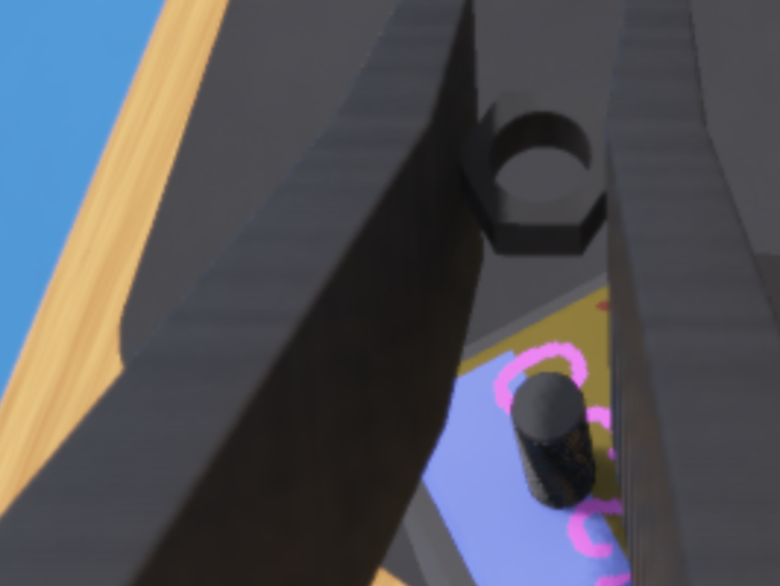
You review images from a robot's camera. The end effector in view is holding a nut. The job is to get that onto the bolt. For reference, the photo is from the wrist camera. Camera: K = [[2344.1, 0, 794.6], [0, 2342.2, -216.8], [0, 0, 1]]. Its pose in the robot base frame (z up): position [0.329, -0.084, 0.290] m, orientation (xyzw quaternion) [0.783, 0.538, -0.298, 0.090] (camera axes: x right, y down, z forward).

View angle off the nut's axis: 27°
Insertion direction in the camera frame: [-0.01, 0.60, 0.80]
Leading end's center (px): (542, 191)
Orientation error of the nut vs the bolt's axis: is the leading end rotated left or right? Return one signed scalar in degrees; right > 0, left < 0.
-3
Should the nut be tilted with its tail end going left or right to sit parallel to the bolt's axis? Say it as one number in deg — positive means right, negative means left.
-3
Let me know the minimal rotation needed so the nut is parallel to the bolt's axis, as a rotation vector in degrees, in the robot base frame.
[3, 0, 1]
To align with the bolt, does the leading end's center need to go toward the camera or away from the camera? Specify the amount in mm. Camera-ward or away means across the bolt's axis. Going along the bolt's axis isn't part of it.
0 mm
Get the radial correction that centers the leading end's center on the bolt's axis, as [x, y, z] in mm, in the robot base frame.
[0.4, -1.9, 1.7]
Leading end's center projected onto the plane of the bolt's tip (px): (578, 393)
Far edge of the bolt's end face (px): (540, 371)
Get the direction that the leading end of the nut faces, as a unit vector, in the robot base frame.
[0.22, -0.66, -0.72]
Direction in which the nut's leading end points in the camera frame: [-0.06, 0.59, 0.80]
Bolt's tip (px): (547, 405)
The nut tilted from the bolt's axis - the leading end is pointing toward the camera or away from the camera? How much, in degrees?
1° away
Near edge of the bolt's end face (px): (553, 440)
